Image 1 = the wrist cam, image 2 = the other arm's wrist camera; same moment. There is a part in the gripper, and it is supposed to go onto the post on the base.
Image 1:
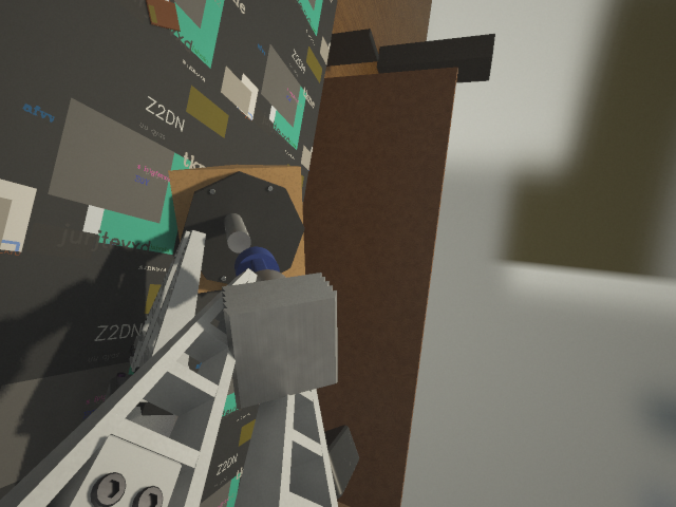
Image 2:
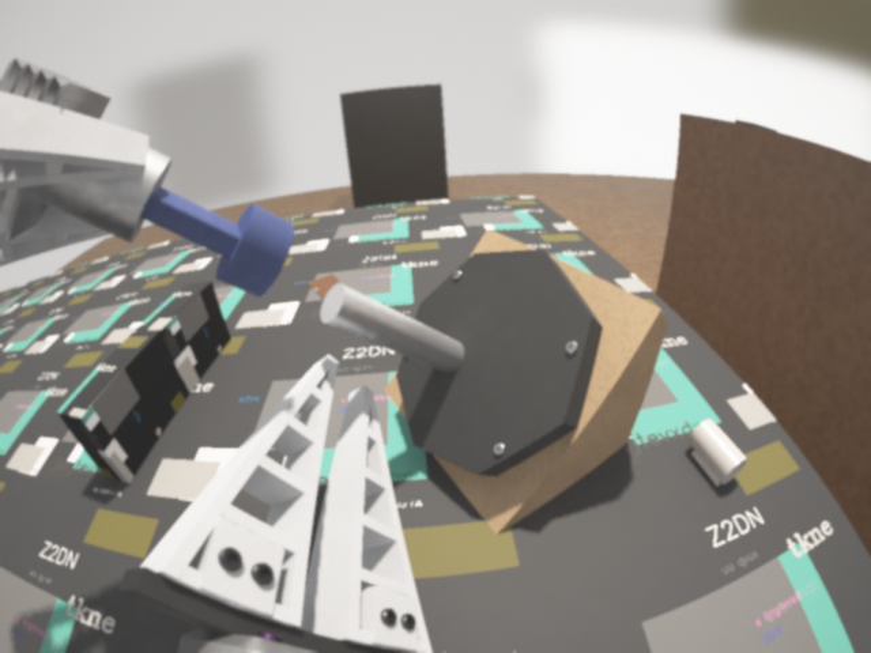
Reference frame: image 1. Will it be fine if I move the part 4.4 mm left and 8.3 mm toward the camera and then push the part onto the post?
Yes. It's already straight, so go ahead.
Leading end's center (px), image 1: (255, 265)
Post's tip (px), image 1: (239, 242)
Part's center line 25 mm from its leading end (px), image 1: (261, 282)
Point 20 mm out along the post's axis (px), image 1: (242, 251)
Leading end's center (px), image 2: (274, 260)
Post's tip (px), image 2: (332, 303)
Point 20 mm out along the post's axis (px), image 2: (280, 279)
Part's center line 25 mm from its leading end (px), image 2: (196, 223)
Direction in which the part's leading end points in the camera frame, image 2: [0.69, 0.34, 0.64]
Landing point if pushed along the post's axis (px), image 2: (348, 295)
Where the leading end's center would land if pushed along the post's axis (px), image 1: (250, 252)
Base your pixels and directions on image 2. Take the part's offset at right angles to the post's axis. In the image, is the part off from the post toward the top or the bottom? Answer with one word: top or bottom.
top
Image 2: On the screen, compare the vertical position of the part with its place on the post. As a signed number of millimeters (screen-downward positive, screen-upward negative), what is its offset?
-4.4 mm
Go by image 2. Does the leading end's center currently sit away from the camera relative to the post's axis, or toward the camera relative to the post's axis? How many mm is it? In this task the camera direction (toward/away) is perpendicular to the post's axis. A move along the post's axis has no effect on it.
Toward, 8.3 mm
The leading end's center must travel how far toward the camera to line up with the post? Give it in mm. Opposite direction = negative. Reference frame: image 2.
-8.3
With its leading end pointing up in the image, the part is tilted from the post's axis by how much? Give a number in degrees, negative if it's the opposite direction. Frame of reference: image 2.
0
